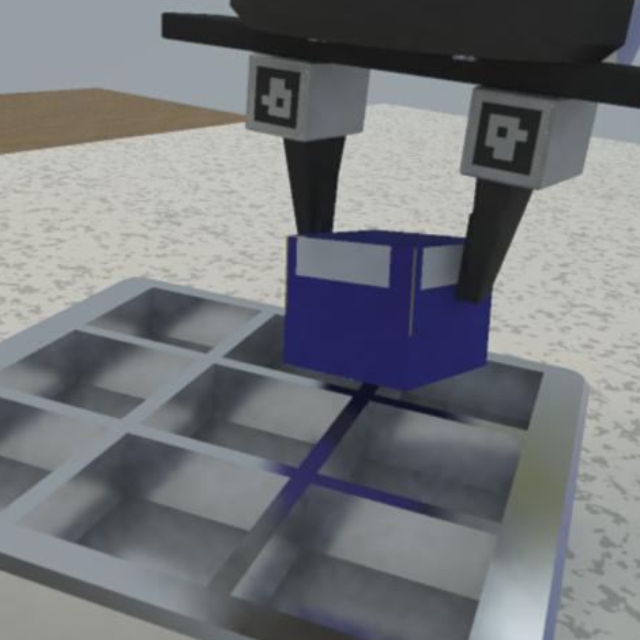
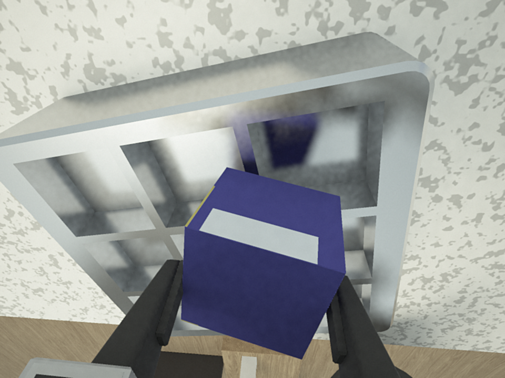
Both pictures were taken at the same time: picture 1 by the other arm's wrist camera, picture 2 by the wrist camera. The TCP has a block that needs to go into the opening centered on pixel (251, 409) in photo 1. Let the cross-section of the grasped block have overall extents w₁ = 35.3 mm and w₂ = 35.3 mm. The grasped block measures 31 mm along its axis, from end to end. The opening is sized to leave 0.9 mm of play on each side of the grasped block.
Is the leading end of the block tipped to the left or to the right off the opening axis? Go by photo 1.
right

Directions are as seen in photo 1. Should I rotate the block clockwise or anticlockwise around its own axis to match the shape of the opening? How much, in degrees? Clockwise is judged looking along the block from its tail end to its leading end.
20.6° anticlockwise

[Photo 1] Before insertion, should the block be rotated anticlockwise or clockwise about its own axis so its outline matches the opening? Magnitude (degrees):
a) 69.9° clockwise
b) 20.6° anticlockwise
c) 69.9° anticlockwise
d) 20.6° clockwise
b

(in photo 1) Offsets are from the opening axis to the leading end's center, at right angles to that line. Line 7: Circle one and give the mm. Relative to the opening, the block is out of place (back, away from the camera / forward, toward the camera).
Back, away from the camera, 17.5 mm

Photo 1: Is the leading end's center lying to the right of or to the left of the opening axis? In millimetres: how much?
30.3 mm right

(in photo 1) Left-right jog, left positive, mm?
30.3 mm

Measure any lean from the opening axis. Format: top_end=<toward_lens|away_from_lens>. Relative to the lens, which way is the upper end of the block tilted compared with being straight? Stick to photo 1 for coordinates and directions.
top_end=away_from_lens

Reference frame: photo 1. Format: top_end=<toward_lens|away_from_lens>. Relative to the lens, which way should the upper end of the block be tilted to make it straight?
top_end=toward_lens

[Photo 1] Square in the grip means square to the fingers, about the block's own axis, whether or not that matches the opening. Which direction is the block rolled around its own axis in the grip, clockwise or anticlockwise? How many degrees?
6.6° clockwise
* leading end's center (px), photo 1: [385, 364]
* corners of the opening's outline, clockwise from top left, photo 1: [137, 424], [213, 363], [352, 396], [297, 467]
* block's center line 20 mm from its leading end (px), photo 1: [390, 282]
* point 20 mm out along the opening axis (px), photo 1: [256, 328]
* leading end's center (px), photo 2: [270, 225]
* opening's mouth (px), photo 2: [226, 260]
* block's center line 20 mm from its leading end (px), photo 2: [258, 268]
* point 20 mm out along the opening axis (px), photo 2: [218, 304]
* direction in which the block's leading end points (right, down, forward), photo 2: [0.22, -0.49, 0.84]
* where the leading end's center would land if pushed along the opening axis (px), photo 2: [271, 211]
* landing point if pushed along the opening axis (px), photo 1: [382, 390]
